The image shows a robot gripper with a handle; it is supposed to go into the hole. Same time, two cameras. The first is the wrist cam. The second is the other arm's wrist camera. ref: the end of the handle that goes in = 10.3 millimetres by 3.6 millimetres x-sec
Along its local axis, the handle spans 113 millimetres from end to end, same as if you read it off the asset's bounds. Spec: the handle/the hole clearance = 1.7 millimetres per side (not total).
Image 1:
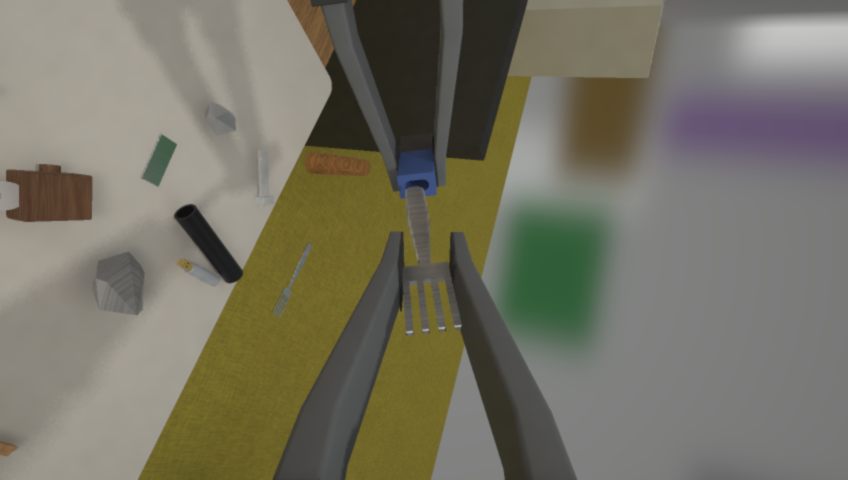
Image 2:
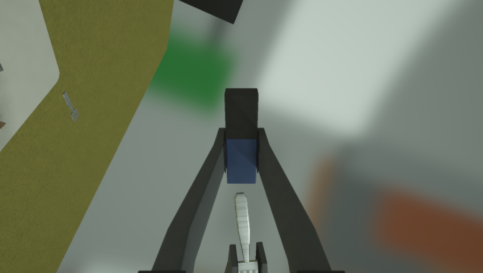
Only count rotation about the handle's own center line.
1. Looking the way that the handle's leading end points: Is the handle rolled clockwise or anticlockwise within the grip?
Anticlockwise
